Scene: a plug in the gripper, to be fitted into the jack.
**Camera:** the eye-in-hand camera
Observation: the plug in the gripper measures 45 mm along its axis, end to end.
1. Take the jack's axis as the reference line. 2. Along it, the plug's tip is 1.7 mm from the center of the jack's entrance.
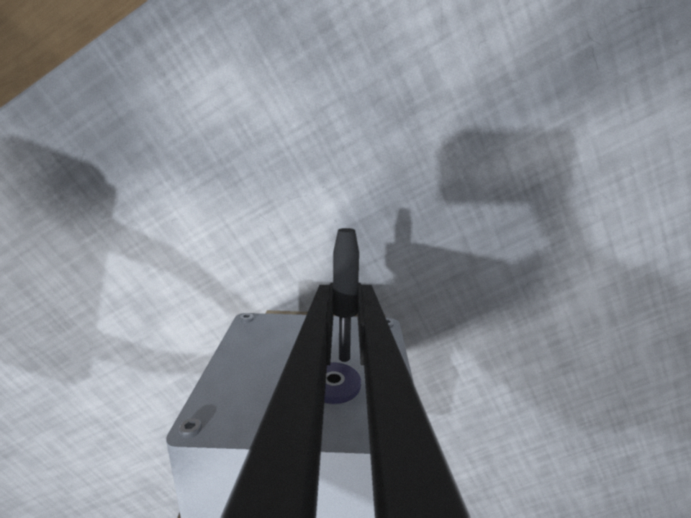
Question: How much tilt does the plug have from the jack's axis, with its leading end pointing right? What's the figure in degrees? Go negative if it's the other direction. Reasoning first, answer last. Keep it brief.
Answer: Leading end at (344, 359)
30 mm back along its center line: (345, 277)
If it were straight, that would be at (347, 279)
The difference has a component of 2.1 px left
At about 3.23 px/mm, that's 2.1 / 3.23 = 0.7 mm
Its rear end leans asin(0.7 / 30) = 1° that way, so its leading end points right
Final answer: 1

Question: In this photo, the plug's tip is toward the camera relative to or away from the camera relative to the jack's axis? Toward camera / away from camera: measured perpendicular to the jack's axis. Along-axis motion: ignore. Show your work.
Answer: Leading end at (344, 359), jack at (334, 378)
Gap along the axis ≈ 1.7 mm
Pushed straight in, it lands at (344, 364)
Its miss has a component of 14.8 px away from the camera
Scale that way ≈ 1.98 px/mm
Offset = 14.8 / 1.98 = 7.5 mm
Final answer: away

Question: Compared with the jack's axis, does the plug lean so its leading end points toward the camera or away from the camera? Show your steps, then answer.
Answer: If it were straight, the plug would be seen about 53° from end-on
It's seen about 55° from end-on
Its rear end leans 55 - 53 = 2° away from the camera, so its leading end points toward the camera
Final answer: toward

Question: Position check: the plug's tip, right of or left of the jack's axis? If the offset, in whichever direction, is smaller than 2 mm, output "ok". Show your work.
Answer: Leading end at (344, 359), jack at (334, 378)
Gap along the axis ≈ 1.7 mm
Pushed straight in, it lands at (344, 364)
Its miss has a component of 9.7 px right
Scale that way ≈ 3.03 px/mm
Offset = 9.7 / 3.03 = 3.2 mm
Final answer: right

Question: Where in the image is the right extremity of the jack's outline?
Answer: (341, 378)

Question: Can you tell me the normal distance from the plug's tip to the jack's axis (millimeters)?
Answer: 8.1 mm
